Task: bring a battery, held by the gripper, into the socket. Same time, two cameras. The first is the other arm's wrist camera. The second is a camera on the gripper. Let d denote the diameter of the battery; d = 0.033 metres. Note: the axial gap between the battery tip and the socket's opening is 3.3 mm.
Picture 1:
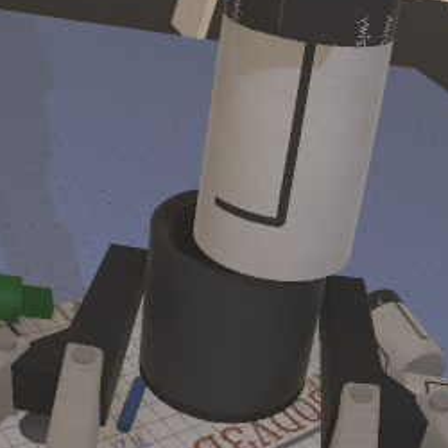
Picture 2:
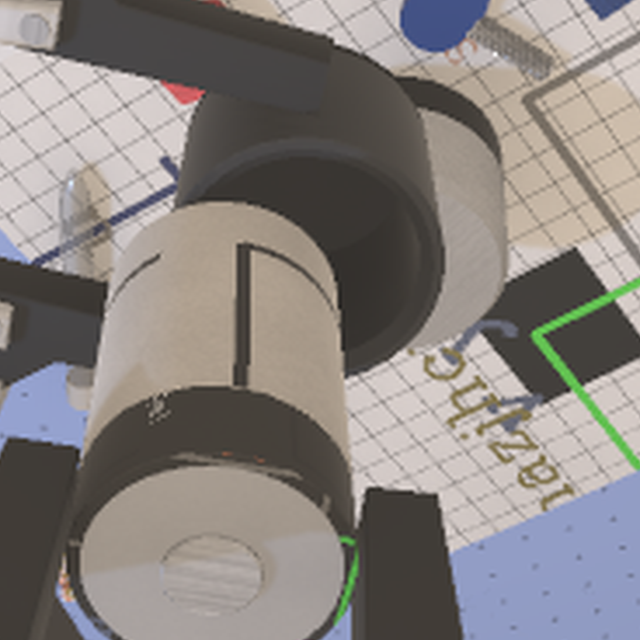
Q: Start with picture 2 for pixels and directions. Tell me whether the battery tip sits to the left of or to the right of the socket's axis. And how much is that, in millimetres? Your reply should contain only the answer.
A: Left, 11.6 mm
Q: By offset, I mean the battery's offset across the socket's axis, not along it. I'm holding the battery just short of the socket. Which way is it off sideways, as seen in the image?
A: Left.
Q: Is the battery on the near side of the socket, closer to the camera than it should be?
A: No
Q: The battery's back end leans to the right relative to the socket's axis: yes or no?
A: Yes
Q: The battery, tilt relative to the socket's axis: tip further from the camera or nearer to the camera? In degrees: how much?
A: Nearer, 1°
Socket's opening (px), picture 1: [242, 227]
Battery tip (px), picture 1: [271, 242]
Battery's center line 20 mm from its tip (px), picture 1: [286, 154]
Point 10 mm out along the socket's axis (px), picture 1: [247, 187]
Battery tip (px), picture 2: [222, 302]
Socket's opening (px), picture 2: [305, 267]
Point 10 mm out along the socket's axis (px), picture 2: [304, 300]
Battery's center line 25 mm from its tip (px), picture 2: [218, 397]
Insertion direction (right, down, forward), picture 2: [0.04, -0.30, 0.95]
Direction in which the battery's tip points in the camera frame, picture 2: [0.01, -0.32, 0.95]
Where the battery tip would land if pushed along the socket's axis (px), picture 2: [223, 291]
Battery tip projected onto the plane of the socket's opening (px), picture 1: [269, 255]
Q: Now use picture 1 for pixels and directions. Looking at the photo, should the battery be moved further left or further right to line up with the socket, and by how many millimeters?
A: Further left, 6.7 mm
